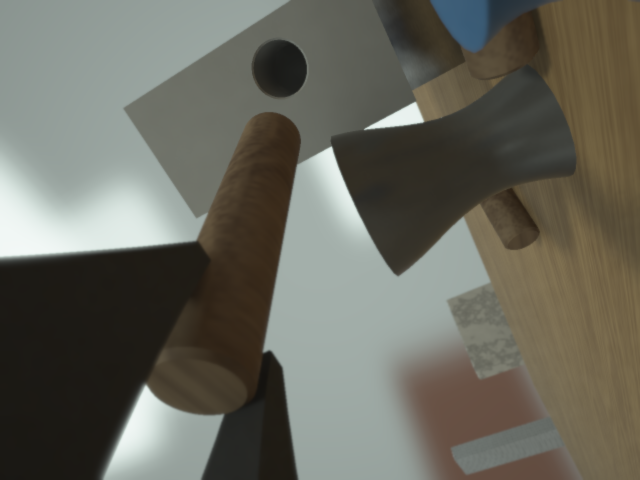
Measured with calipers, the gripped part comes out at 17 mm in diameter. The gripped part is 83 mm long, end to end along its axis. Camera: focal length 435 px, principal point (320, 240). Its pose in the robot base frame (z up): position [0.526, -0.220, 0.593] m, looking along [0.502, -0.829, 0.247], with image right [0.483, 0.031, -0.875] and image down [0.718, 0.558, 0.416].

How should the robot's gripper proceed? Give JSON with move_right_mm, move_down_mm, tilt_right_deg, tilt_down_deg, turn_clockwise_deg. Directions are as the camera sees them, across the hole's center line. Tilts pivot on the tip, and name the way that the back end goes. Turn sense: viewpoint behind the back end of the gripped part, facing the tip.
{"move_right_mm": -3.4, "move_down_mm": -18.4, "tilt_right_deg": -2, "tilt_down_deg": -17, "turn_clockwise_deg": 0}
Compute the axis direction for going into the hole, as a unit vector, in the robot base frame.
[0.23, -0.97, 0.00]
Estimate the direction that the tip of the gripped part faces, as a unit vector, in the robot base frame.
[-0.04, -0.99, -0.11]
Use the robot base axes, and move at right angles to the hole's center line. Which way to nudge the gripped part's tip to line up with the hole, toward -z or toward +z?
-z
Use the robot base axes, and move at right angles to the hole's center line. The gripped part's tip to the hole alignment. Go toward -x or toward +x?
-x
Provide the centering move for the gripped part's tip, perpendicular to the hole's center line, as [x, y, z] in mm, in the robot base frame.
[-17.3, -4.2, -5.9]
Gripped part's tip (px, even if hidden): (272, 138)
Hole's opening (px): (279, 69)
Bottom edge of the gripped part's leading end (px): (274, 160)
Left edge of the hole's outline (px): (253, 69)
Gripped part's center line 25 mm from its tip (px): (259, 182)
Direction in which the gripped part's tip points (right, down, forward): [0.05, -0.63, 0.78]
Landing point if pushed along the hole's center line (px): (290, 122)
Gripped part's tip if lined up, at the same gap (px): (257, 70)
